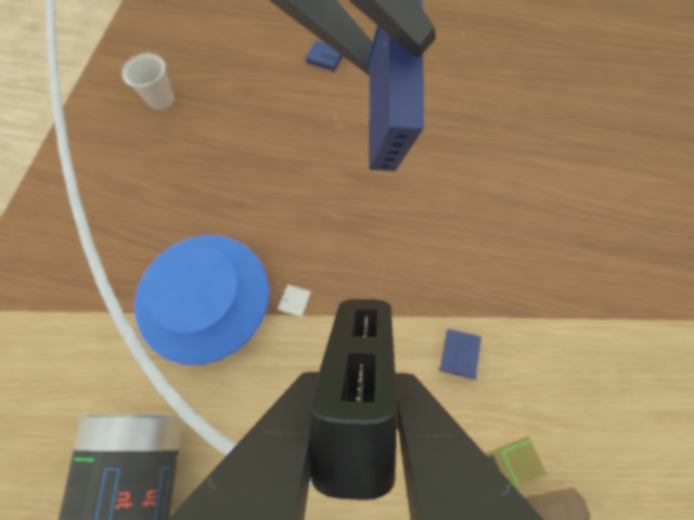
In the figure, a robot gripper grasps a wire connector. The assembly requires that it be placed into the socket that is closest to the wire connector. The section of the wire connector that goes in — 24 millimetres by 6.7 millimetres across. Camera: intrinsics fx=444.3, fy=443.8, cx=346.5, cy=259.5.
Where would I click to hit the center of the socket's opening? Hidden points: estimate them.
(360, 374)
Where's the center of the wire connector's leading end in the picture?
(393, 152)
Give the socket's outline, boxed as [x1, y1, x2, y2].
[340, 352, 376, 402]
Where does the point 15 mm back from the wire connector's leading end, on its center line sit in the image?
(393, 87)
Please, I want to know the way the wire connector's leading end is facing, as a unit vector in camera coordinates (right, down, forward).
[-0.01, 0.99, -0.14]
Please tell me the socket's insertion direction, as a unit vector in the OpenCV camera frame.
[0.00, 0.97, 0.22]
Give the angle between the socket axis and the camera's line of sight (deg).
63
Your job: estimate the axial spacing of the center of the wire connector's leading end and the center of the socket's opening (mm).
53
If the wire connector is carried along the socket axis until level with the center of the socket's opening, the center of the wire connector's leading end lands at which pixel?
(387, 377)
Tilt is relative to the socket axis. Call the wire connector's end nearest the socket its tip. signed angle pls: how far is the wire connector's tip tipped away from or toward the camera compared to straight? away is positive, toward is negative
-21°
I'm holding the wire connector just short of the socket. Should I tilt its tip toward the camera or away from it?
Away from the camera.
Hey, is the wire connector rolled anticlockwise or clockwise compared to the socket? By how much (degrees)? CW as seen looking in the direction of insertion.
11° anticlockwise
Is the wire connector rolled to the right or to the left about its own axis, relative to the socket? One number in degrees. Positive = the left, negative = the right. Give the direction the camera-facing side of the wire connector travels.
-11
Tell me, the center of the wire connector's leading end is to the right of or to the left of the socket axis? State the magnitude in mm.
7 mm right
